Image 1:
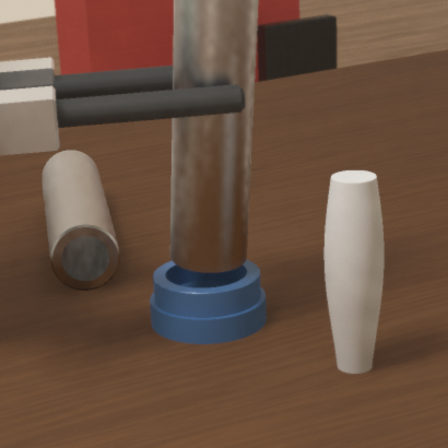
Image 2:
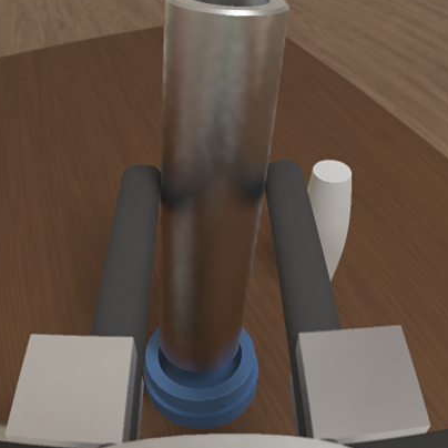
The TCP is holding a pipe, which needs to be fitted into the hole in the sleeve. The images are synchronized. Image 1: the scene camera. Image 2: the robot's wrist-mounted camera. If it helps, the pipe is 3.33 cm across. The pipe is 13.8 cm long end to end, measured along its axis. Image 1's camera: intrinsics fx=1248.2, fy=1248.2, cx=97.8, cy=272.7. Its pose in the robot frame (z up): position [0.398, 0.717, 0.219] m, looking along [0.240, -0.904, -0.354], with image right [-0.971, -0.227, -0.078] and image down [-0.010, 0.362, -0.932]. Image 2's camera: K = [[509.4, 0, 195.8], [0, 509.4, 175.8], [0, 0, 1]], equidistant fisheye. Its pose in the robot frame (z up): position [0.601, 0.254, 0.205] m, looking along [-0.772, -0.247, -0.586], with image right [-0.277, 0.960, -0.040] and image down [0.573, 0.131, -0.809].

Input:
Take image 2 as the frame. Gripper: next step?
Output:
Tilt the pipe's upper end 5° left and 3° toward the camera, pivoting on its tip. Shift the pipe 1.3 mm toward the camera. Then push it straight in.
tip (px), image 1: [208, 256]
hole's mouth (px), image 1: [206, 272]
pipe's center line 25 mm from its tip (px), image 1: [209, 202]
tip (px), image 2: [199, 340]
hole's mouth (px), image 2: [199, 353]
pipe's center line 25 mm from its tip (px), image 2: [202, 299]
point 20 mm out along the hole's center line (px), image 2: [198, 325]
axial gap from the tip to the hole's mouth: 7.7 mm
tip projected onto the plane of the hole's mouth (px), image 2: [199, 350]
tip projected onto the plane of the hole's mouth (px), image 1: [209, 272]
